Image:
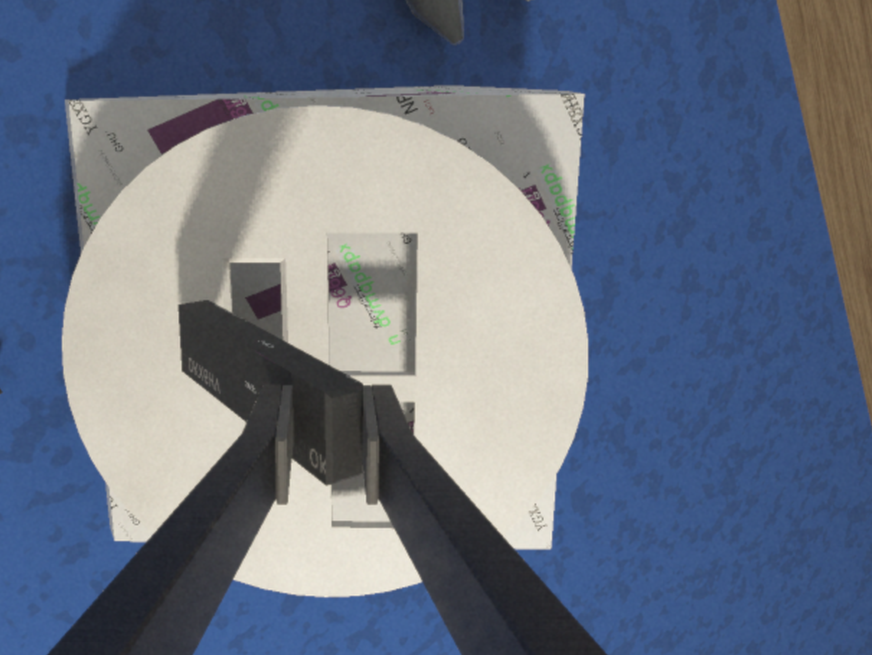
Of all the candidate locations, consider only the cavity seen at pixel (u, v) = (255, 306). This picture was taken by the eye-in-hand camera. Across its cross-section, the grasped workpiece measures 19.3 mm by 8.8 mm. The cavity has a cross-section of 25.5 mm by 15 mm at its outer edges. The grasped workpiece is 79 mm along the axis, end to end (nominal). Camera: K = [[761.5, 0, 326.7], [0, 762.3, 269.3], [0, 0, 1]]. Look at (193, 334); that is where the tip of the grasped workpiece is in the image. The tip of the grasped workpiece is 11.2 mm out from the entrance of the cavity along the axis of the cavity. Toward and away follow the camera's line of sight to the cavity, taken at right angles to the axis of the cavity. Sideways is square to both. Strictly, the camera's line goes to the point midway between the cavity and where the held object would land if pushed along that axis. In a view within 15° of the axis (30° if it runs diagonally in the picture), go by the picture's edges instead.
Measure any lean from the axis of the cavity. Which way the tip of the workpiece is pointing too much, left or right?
It points too much to the left.

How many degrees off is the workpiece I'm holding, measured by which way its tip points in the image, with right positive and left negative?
-28°

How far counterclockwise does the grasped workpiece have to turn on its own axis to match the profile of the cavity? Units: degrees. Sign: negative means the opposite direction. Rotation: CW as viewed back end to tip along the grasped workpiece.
1

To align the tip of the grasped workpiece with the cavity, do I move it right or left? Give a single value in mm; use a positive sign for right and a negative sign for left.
11.6

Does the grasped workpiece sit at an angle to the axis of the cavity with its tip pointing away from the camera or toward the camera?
away

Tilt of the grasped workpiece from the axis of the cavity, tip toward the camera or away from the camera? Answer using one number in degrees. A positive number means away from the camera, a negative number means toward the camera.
21

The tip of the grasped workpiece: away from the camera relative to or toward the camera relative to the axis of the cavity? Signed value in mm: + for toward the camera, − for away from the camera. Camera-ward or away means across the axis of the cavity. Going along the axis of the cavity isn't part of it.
-12.0

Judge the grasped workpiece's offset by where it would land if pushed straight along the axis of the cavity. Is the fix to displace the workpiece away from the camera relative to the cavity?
No

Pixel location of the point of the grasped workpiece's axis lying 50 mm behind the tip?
(277, 390)

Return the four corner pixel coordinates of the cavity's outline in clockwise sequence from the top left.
(227, 264), (279, 263), (282, 347), (231, 347)

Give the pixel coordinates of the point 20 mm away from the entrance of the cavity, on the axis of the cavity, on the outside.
(244, 330)

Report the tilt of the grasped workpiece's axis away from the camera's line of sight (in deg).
27°

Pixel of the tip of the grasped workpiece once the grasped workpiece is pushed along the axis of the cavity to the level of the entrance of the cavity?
(202, 321)

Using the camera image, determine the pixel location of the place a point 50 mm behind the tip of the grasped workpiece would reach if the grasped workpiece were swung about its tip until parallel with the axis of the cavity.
(142, 415)
